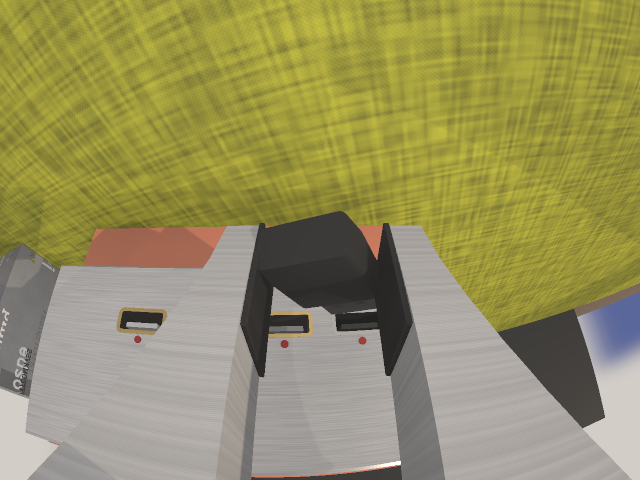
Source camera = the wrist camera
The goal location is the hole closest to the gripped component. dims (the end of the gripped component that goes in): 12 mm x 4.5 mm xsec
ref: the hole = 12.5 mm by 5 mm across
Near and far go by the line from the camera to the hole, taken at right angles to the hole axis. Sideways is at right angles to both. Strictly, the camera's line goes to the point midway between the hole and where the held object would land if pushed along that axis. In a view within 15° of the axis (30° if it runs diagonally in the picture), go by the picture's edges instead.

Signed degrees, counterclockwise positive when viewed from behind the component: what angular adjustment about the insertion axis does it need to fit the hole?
+4.2

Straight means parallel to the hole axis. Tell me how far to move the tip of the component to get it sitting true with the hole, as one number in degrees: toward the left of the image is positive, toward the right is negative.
21.0°

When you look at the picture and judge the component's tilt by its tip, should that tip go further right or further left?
The tip should go further left.

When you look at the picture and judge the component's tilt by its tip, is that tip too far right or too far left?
The tip is too far right.

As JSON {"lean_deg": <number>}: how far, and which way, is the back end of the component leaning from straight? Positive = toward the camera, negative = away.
{"lean_deg": 16.2}

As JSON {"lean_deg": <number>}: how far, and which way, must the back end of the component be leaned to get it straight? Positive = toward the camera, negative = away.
{"lean_deg": -16.2}

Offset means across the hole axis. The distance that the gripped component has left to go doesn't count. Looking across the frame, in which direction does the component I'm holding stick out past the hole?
To the left.

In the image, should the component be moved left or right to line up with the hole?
Right
